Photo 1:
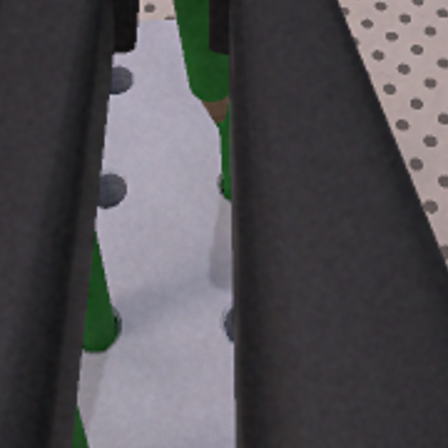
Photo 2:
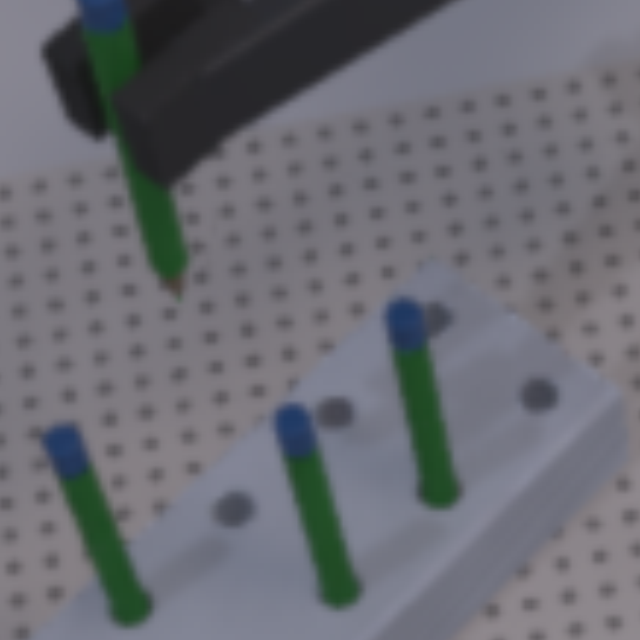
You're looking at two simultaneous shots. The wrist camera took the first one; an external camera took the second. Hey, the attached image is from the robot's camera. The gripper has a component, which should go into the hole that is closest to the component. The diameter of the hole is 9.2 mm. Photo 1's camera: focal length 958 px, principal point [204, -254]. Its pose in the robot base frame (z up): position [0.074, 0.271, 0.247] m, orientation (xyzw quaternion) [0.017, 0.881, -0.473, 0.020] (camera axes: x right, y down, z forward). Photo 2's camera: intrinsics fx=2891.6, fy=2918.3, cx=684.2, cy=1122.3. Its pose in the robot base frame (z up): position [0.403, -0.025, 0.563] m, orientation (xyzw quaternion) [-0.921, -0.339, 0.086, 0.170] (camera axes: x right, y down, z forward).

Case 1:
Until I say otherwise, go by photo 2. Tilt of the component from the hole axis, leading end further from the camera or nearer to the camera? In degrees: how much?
3° further
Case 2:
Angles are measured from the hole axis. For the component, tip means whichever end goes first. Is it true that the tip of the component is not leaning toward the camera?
Yes
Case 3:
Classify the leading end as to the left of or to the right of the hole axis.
right
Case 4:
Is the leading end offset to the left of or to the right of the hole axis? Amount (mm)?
2.7 mm right
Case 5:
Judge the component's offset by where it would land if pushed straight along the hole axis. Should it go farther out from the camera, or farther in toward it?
Farther out from the camera, 1.2 mm.
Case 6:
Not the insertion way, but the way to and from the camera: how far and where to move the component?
1.2 mm farther from the camera
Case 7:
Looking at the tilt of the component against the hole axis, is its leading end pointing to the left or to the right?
left
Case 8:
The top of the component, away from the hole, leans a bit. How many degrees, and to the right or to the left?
2° to the right
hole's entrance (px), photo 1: [245, 322]
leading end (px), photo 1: [220, 128]
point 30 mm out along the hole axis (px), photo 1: [241, 246]
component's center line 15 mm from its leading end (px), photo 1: [211, 72]
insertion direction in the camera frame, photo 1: [0.05, 0.83, 0.55]
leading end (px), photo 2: [179, 301]
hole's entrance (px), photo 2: [233, 507]
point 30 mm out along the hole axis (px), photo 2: [206, 425]
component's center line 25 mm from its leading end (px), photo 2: [158, 220]
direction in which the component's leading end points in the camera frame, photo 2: [0.00, 0.33, 0.94]
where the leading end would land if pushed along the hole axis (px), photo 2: [246, 508]
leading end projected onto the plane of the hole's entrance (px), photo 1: [234, 331]
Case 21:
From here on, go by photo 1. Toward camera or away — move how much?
1.7 mm away from the camera.
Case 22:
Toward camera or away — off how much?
1.7 mm toward the camera.
